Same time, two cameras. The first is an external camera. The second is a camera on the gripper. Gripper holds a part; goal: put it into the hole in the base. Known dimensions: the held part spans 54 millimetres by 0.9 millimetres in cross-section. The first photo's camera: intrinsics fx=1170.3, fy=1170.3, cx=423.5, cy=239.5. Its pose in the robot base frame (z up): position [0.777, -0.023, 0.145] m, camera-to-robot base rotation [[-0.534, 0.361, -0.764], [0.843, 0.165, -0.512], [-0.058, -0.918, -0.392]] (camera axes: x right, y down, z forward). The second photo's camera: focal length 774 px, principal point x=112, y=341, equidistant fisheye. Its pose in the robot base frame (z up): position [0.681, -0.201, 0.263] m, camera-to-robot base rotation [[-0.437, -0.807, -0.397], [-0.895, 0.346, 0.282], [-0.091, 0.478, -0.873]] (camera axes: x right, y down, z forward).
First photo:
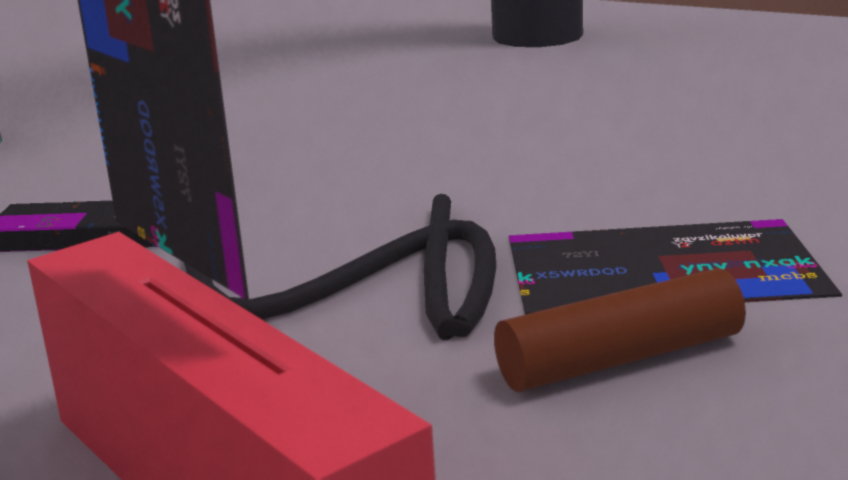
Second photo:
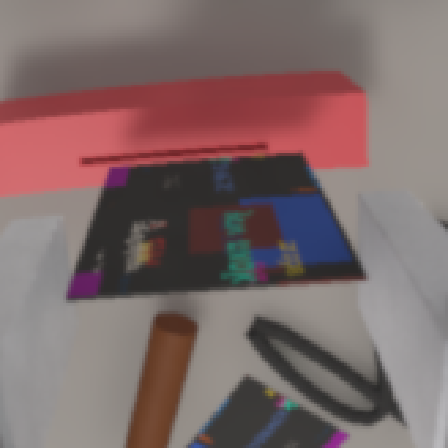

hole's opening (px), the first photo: x=208, y=321
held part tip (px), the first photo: x=177, y=257
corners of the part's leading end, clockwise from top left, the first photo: x=119, y=224, x=122, y=223, x=245, y=296, x=241, y=298
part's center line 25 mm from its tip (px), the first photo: x=158, y=137
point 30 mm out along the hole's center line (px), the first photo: x=187, y=178
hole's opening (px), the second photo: x=173, y=153
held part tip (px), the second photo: x=206, y=160
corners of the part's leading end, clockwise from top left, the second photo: x=114, y=166, x=297, y=152, x=297, y=155, x=115, y=169
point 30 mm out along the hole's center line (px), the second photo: x=171, y=183
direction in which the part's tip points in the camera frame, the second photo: [0.09, -0.48, 0.87]
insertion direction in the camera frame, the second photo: [0.09, -0.48, 0.87]
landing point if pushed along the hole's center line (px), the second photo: x=205, y=150
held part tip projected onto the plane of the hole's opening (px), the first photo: x=184, y=307
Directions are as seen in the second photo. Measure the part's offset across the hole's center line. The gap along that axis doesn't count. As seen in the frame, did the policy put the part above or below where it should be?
Above
